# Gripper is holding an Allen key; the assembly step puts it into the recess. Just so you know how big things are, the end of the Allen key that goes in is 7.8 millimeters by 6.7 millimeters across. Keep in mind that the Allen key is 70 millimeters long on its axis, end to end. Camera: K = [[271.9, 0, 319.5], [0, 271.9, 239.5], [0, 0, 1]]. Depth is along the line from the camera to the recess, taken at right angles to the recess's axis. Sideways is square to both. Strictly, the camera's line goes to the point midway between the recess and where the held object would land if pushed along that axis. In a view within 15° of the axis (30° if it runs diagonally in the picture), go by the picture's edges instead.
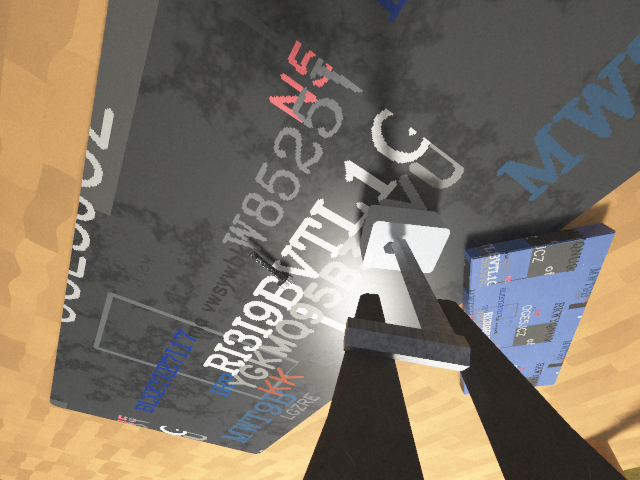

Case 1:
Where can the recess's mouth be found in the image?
[391, 247]
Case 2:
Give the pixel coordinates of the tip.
[399, 245]
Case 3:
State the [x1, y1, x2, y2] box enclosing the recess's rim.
[383, 241, 399, 254]
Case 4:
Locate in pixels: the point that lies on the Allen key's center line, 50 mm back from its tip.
[427, 309]
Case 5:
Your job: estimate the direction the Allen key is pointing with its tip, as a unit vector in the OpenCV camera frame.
[0.11, -0.35, 0.93]
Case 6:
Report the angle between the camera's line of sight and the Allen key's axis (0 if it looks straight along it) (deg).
23°
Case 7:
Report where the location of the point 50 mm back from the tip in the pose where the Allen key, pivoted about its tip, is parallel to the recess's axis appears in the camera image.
[437, 339]
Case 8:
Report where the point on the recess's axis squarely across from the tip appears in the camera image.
[392, 251]
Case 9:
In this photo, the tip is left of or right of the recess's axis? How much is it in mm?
Right, 4 mm
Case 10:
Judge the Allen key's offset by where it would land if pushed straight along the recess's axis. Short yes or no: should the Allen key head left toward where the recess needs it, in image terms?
Yes
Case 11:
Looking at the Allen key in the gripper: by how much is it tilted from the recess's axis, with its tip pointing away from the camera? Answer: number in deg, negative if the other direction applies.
15
